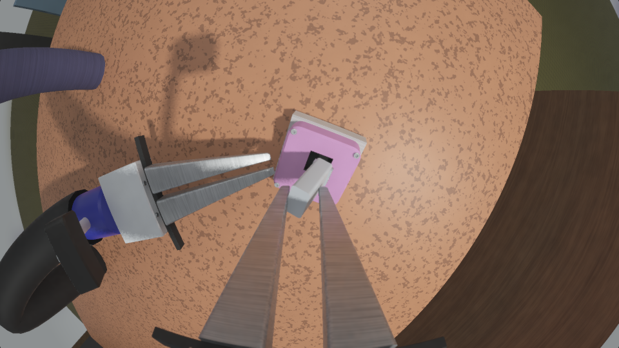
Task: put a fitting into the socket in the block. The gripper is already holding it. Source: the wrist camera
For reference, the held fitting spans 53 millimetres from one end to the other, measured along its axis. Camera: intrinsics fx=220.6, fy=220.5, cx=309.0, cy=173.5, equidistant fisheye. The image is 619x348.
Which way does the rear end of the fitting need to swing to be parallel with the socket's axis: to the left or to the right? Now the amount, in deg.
right, 15 degrees
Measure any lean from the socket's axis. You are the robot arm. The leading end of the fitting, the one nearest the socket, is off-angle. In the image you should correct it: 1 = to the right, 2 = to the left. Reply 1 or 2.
2
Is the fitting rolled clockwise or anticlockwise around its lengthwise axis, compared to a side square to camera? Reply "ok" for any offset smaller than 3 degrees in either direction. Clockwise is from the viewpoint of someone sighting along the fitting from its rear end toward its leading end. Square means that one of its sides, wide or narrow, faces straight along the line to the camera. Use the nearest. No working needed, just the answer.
anticlockwise
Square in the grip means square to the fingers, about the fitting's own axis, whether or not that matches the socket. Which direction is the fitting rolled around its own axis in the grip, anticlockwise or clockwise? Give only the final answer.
clockwise
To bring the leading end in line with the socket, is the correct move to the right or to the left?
left
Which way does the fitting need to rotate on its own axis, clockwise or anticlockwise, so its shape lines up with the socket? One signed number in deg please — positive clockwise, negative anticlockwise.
0
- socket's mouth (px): [318, 164]
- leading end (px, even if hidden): [322, 169]
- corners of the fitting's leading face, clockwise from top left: [318, 159], [332, 167], [326, 178], [314, 171]
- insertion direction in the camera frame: [0.15, -0.50, 0.85]
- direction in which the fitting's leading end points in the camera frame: [0.40, -0.46, 0.79]
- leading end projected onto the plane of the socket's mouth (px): [323, 166]
